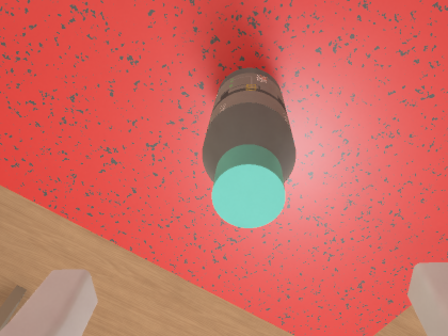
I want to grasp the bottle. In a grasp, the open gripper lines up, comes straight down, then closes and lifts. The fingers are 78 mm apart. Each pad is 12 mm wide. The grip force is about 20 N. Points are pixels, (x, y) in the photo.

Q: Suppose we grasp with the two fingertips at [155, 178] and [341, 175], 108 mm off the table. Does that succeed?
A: Yes.
